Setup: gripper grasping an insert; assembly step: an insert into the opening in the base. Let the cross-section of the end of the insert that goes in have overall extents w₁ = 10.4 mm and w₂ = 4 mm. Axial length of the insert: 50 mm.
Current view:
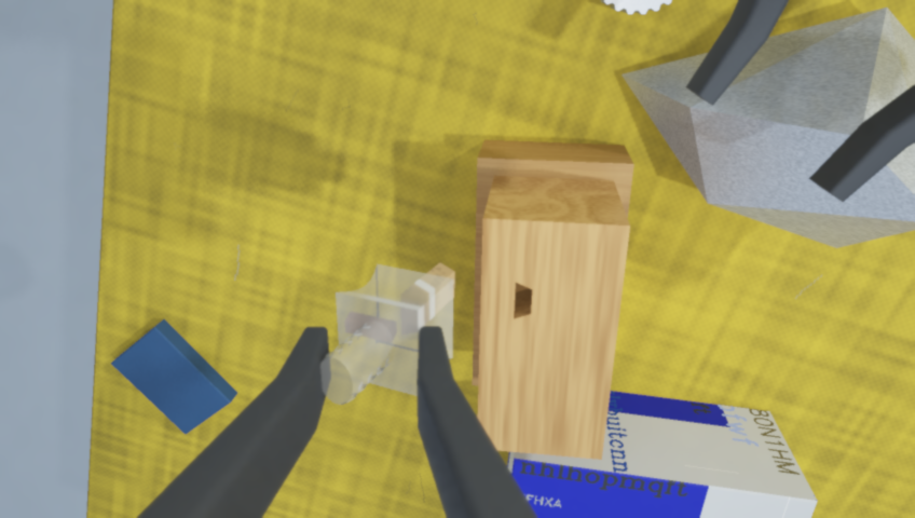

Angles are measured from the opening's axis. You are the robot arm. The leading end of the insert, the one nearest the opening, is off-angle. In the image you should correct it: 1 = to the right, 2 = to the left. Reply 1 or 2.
2
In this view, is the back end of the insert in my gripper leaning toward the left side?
Yes
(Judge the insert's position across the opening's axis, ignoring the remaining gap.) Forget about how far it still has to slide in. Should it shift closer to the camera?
No
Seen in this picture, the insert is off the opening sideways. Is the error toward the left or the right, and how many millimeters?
Toward the left, 20.7 mm
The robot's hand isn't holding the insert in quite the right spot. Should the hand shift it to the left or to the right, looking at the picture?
It should shift it to the right.
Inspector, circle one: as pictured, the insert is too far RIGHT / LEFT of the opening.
Left
